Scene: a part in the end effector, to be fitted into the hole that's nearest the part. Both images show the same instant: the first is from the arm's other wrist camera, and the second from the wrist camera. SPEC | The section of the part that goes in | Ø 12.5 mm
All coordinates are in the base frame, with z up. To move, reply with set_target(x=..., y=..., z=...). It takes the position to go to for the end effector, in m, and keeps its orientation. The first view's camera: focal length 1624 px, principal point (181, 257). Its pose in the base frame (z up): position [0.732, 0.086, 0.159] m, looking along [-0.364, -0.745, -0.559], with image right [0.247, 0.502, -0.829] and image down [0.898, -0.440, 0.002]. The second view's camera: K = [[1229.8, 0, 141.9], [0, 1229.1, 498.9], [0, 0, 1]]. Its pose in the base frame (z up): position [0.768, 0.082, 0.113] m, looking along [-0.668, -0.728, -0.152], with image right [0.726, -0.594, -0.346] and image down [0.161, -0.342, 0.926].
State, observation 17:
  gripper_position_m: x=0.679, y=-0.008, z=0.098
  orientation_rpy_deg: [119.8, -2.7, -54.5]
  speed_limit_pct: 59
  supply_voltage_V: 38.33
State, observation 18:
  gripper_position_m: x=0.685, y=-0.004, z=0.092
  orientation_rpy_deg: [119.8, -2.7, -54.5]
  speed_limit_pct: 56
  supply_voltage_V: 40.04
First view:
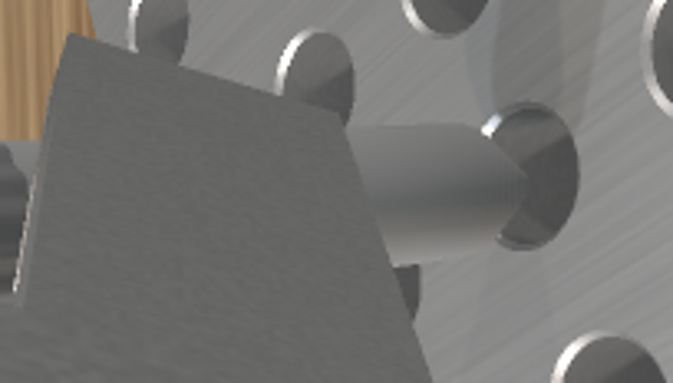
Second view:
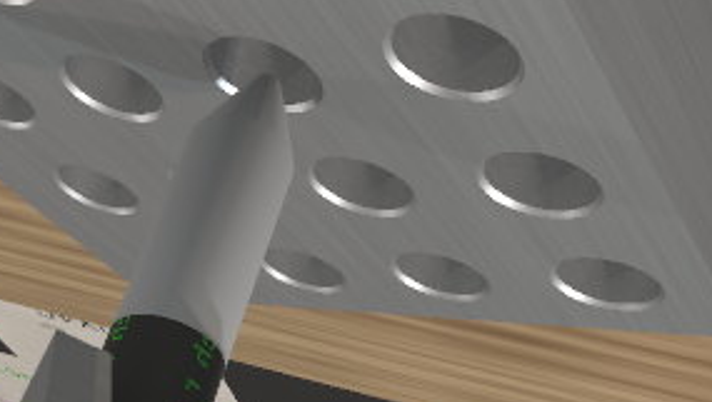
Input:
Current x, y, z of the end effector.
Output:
x=0.685, y=-0.004, z=0.092
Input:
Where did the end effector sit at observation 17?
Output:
x=0.679, y=-0.008, z=0.098
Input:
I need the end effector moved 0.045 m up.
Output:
set_target(x=0.685, y=-0.004, z=0.137)
